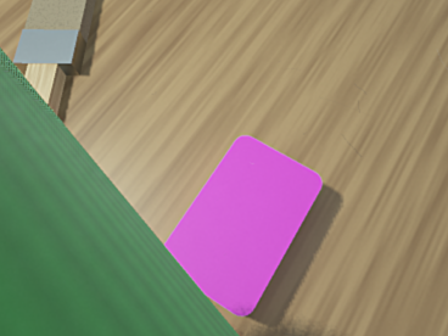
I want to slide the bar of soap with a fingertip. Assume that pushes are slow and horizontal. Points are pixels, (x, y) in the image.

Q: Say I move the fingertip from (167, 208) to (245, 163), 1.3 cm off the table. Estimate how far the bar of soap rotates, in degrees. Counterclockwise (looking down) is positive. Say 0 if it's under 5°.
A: -16
